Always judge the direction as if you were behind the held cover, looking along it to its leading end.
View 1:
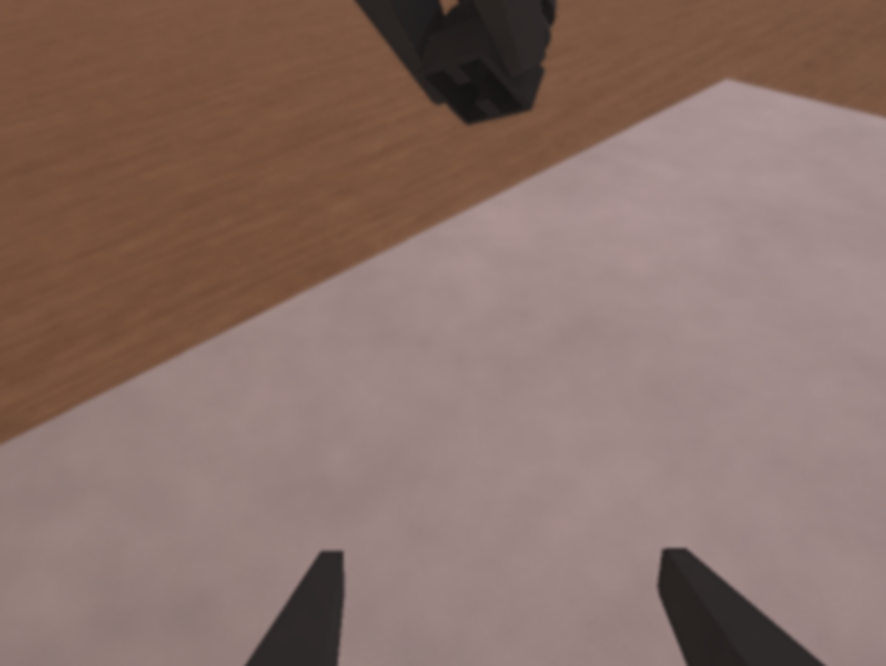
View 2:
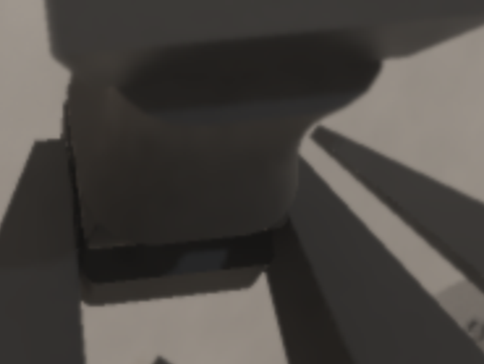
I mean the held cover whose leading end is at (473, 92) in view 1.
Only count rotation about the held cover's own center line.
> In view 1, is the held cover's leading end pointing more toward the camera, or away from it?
toward
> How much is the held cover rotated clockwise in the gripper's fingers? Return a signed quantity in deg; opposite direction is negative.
-5
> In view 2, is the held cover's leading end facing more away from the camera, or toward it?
away
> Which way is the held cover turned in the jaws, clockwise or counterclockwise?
counterclockwise
